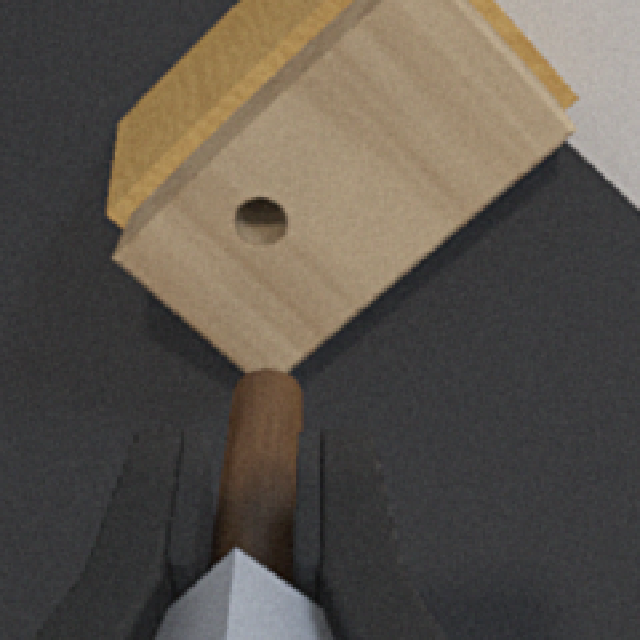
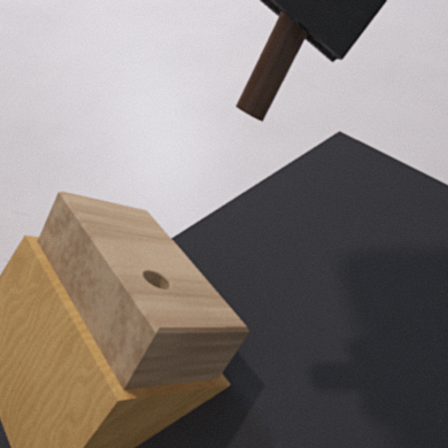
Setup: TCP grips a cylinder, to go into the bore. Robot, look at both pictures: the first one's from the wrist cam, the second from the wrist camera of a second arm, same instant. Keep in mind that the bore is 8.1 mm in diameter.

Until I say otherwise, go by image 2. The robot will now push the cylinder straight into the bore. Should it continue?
Not yet. Tilt the cylinder's rear end 2.4° right, pivoting on its tip. Move the cylinder 3 mm closer to the camera. Then push it straight in.
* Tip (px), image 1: (267, 399)
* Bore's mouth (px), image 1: (260, 223)
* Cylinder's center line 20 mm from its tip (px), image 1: (258, 503)
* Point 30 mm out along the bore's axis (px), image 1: (249, 314)
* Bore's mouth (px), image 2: (157, 279)
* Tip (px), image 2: (249, 113)
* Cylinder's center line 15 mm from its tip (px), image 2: (278, 54)
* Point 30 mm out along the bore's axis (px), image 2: (208, 186)
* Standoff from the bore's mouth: 50 mm
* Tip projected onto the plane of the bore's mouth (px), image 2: (160, 275)
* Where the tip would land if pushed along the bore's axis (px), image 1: (281, 224)
